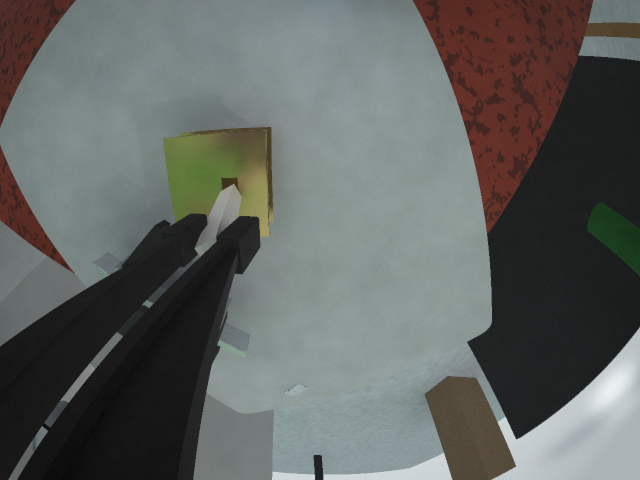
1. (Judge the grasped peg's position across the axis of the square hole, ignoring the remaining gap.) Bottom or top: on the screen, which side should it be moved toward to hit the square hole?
top
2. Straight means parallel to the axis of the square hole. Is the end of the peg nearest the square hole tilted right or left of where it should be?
left
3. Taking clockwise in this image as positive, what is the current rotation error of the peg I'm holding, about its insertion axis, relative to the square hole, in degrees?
-25°
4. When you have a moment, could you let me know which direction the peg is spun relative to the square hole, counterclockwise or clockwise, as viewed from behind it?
Counterclockwise
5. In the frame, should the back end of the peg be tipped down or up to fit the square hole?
down
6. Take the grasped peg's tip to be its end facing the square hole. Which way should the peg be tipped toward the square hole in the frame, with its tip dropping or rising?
rising
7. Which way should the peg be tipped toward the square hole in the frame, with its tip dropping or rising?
rising
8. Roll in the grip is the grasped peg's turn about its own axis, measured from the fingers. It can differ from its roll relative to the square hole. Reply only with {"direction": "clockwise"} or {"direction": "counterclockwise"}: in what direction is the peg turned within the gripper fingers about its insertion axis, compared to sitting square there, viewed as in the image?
{"direction": "counterclockwise"}
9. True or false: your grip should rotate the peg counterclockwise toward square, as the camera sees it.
False
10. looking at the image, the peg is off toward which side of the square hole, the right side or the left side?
the right side
